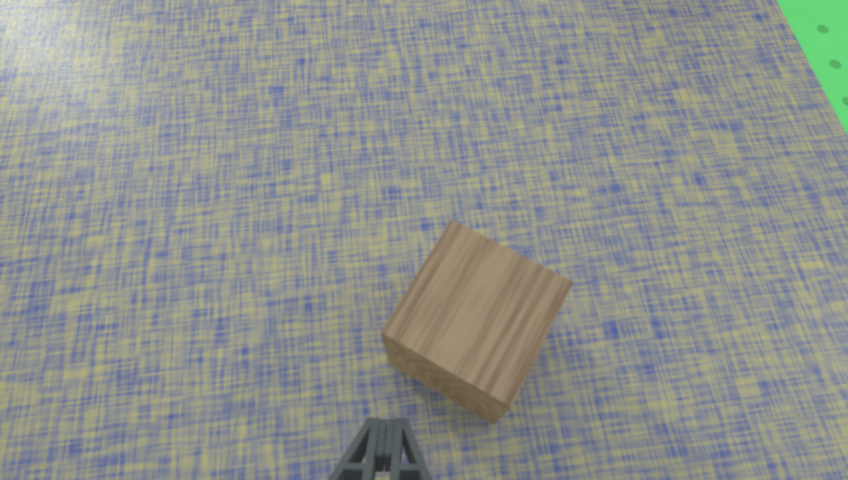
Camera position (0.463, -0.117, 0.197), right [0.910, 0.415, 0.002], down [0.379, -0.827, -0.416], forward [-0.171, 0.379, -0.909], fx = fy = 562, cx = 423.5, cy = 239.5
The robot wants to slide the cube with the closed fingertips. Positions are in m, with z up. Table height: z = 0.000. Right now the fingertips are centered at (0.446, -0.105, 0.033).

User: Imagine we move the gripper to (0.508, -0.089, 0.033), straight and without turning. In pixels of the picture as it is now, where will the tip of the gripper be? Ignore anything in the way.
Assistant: (618, 469)

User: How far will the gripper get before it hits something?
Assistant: All the way

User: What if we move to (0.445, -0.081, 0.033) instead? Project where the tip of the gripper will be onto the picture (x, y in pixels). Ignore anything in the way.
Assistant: (417, 348)

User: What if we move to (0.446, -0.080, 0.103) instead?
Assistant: (425, 253)

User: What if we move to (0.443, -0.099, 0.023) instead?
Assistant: (388, 406)

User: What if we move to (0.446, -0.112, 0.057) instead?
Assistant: (368, 445)
